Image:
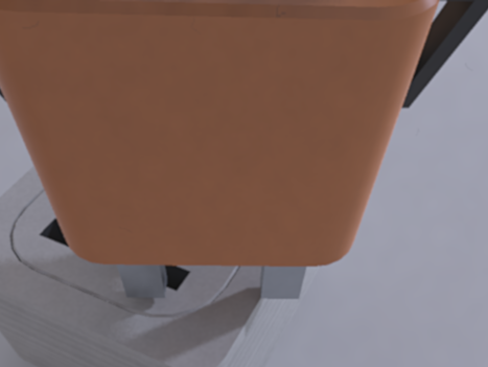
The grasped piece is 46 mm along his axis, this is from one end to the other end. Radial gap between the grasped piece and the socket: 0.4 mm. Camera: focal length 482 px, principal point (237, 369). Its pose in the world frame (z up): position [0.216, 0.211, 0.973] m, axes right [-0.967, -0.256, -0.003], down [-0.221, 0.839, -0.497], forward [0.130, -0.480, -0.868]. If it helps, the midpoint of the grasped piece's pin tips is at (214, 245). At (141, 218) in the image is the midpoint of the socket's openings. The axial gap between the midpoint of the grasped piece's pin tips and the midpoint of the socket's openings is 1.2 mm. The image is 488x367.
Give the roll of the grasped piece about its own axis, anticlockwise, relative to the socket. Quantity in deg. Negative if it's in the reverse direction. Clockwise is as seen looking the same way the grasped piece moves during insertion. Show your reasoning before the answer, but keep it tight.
Across its tip, its midline runs from (133, 244) to (294, 246)
Matched to the socket, that would run from (145, 216) to (287, 276)
So it's rolled about 27° anticlockwise
So: 27
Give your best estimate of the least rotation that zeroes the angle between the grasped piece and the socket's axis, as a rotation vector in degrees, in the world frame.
[3, 2, 0]
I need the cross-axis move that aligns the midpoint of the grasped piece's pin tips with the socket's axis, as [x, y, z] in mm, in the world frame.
[15.4, -4.2, 0.0]
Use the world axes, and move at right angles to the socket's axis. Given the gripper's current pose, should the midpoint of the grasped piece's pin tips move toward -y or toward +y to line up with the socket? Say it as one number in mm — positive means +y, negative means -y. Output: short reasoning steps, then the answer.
Move to the right ≈ -12.3 mm, along [-0.91, -0.42, 0.00]
Move further from the camera ≈ 10.2 mm, along [0.42, -0.91, 0.00]
y: -12.3 × -0.42 + 10.2 × -0.91 = -4.1 mm
So: -4.1
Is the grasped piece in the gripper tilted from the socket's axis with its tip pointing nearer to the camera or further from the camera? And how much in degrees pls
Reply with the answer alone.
Further, 4°
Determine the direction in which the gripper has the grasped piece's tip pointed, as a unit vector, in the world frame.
[0.04, -0.05, -1.00]
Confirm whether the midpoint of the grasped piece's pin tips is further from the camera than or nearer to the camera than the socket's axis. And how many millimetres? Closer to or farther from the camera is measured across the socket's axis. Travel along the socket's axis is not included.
Nearer, 10.2 mm
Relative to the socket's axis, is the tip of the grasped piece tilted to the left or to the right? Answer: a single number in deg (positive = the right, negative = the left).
-1
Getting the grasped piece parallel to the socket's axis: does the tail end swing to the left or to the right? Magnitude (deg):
Left, 1°
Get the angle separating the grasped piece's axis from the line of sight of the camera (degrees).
41°
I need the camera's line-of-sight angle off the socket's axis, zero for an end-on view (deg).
48°
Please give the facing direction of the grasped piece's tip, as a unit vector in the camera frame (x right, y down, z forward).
[-0.02, 0.44, 0.90]
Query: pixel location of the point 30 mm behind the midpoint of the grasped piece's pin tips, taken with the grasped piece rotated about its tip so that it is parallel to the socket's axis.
(203, 68)
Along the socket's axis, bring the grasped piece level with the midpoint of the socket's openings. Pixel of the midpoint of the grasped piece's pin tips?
(214, 250)
